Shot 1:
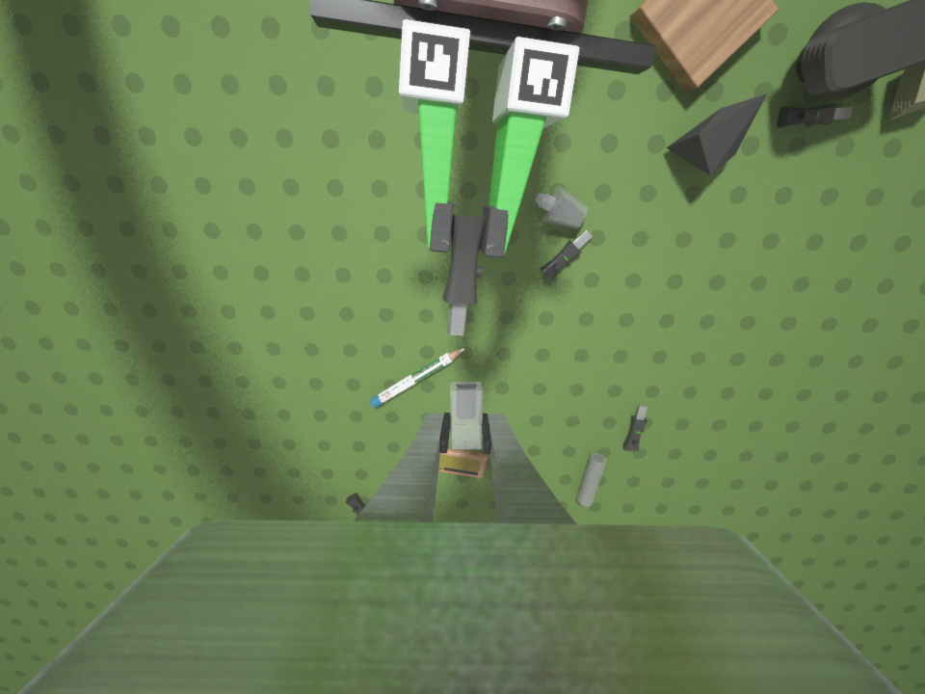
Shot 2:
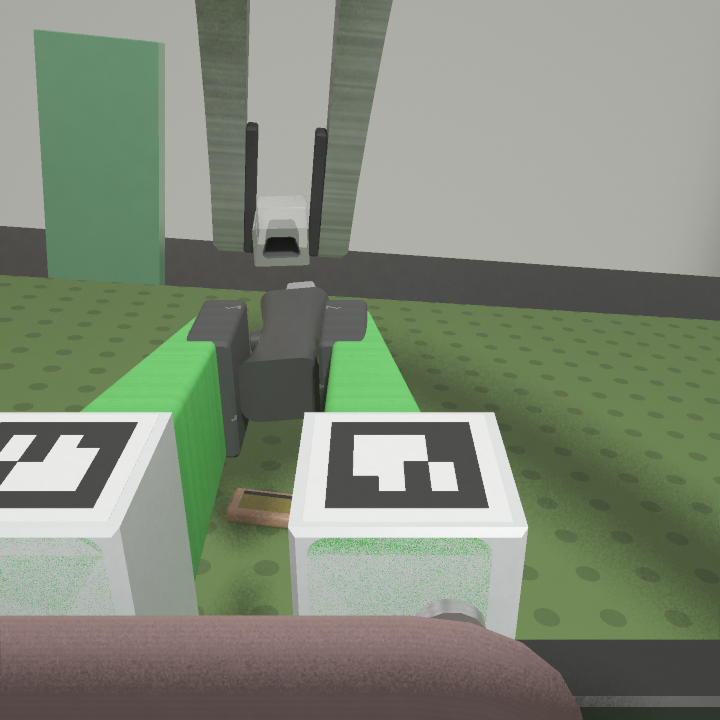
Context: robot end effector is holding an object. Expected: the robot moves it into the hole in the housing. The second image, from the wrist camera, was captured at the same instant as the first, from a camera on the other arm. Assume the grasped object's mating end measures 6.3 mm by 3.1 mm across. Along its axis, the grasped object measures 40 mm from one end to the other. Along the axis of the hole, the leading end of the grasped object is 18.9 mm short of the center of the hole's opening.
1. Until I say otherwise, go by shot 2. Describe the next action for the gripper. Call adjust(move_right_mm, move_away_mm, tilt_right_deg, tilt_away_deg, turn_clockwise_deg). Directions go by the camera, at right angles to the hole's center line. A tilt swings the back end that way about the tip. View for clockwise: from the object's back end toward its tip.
adjust(-3.9, -1.1, 5, 3, 5)
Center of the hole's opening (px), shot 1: (466, 386)
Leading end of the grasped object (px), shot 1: (456, 334)
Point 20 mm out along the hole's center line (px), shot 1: (467, 332)
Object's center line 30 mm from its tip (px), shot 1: (465, 246)
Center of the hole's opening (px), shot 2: (281, 247)
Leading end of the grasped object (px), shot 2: (301, 289)
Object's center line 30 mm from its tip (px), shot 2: (286, 360)
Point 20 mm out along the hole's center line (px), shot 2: (279, 286)
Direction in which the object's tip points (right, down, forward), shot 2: [-0.01, -0.42, 0.91]
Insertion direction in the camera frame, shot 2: [-0.09, -0.47, 0.88]
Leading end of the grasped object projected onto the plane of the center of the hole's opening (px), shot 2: (300, 253)
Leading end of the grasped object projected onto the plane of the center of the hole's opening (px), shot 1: (455, 384)
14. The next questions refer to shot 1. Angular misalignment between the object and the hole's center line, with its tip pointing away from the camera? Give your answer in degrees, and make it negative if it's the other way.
3.0
